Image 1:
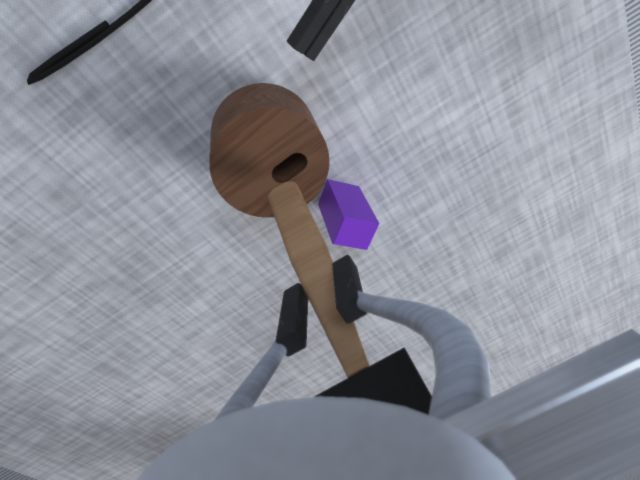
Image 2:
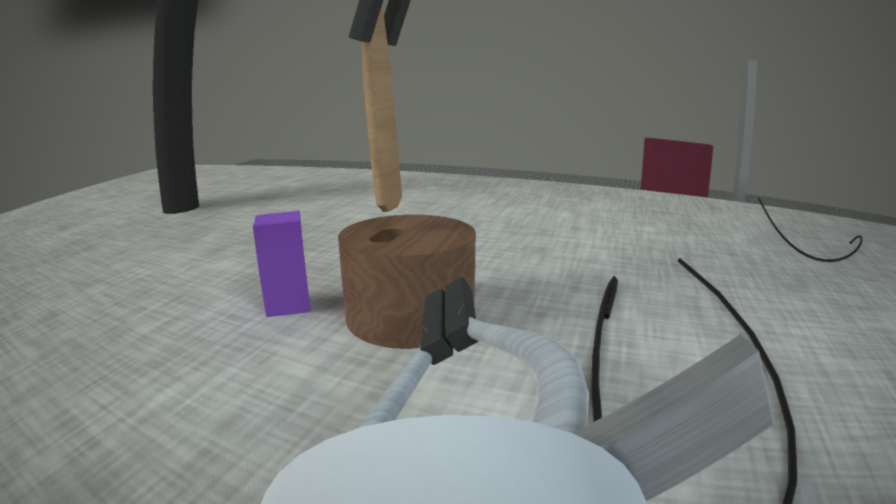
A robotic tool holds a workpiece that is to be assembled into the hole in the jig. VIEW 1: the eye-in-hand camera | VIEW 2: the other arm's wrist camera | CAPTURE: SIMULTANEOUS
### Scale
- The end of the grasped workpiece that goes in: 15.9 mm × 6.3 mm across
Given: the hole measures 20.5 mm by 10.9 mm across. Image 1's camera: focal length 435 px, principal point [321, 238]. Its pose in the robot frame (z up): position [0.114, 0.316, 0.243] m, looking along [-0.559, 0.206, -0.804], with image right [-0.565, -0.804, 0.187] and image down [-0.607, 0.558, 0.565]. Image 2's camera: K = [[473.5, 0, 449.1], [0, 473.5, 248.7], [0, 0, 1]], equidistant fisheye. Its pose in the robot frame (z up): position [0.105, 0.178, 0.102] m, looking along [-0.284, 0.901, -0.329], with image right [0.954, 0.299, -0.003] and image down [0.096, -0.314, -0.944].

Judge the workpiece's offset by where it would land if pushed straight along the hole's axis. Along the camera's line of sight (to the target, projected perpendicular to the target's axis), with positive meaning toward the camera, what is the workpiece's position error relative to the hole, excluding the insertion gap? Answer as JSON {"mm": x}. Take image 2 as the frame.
{"mm": -8}
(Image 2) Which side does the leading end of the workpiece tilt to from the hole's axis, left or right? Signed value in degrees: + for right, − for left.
4
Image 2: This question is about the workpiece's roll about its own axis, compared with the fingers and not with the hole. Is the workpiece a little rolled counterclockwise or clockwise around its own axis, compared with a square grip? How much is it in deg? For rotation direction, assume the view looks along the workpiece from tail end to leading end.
4 degrees clockwise
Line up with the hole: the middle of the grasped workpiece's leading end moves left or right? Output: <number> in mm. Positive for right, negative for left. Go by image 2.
-2
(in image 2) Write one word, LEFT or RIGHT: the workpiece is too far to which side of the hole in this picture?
RIGHT
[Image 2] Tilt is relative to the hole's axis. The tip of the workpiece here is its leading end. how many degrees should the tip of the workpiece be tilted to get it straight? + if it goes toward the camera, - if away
+3°
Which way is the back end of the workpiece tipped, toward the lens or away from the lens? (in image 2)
Toward the lens
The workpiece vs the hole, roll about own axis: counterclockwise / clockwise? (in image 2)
clockwise
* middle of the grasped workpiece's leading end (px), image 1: [281, 188]
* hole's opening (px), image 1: [289, 168]
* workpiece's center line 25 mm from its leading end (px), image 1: [291, 213]
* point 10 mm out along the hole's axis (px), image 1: [292, 177]
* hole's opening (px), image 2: [386, 235]
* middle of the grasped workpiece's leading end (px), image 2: [390, 208]
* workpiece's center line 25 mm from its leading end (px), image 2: [384, 153]
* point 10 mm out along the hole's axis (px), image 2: [385, 212]
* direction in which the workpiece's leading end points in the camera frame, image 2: [0.06, 0.92, 0.38]
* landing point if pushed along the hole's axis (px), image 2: [391, 229]
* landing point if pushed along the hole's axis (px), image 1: [278, 179]
